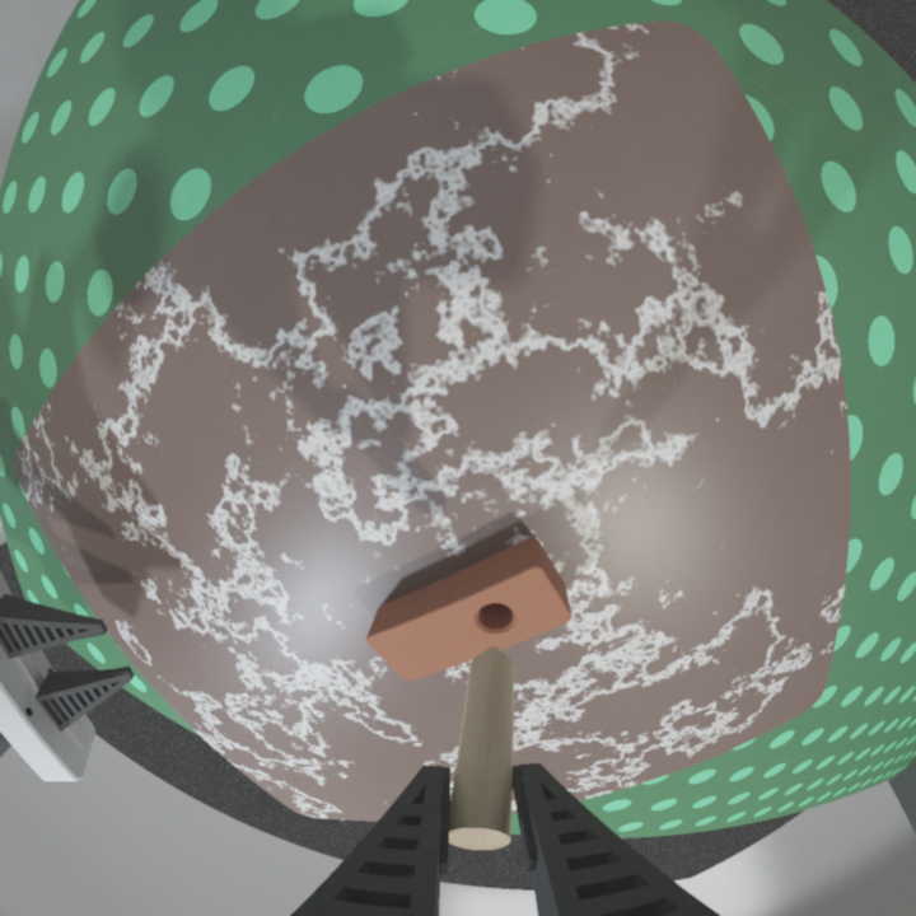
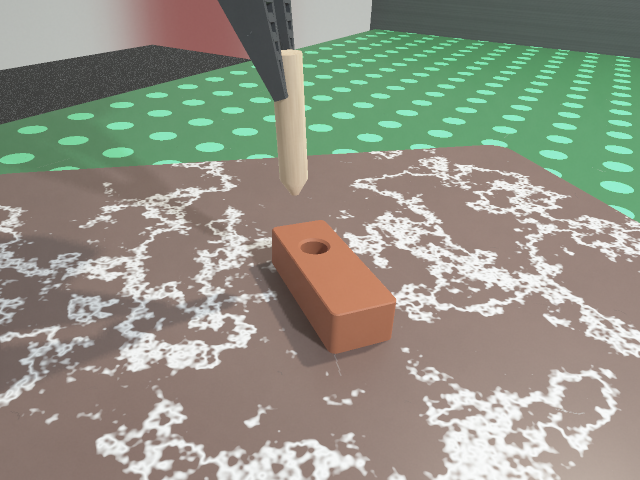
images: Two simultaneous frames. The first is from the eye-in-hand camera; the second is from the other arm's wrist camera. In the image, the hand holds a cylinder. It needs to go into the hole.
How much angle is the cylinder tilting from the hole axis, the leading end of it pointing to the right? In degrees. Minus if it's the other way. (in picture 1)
+1
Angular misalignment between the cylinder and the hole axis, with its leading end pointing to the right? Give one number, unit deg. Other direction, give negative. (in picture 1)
+1
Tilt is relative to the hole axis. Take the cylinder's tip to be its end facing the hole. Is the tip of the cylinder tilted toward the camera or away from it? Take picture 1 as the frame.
away
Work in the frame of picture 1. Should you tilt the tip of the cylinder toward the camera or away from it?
toward
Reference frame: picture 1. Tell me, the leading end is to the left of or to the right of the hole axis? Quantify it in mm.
0 mm
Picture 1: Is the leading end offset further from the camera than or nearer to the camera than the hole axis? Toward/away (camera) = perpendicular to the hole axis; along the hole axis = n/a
nearer
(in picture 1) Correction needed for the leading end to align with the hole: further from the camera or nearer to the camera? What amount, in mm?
9 mm further
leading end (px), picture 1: (493, 650)
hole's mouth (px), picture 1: (495, 618)
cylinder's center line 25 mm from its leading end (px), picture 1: (488, 715)
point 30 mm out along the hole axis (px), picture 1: (493, 683)
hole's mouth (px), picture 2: (314, 245)
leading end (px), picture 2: (294, 193)
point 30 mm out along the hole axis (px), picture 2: (316, 185)
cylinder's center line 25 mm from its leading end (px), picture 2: (291, 138)
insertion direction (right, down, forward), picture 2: [-0.04, 0.87, 0.49]
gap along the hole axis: 25 mm
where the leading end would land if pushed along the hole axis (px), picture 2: (293, 244)
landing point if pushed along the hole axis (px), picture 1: (494, 597)
